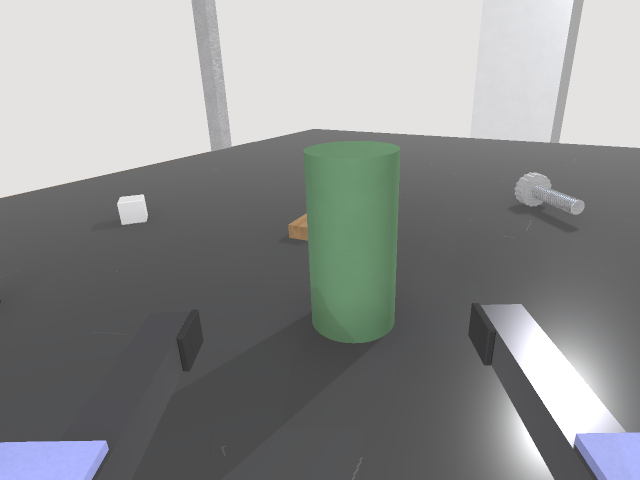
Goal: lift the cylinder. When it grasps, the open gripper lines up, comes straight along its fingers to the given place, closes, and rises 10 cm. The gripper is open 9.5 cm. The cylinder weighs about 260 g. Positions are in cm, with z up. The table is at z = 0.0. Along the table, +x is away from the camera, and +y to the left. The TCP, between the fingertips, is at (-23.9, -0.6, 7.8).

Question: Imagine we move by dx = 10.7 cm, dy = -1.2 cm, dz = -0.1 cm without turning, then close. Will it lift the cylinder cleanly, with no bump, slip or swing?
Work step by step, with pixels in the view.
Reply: Open fingertips: (268, 224) and (429, 219)
Their height above the table: 7.7 cm
Way in: clear.
The fingers overlap it by 1.2 cm from their tips.
They meet a corner or a slope.
That's too steep for friction to hold.
Answer: No

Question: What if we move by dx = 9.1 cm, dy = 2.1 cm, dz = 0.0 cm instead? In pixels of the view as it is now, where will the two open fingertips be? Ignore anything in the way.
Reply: (206, 233) and (377, 229)

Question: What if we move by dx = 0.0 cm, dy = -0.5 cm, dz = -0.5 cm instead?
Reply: (218, 336) and (483, 330)

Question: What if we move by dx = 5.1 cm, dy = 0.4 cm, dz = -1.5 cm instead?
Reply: (224, 292) and (421, 287)
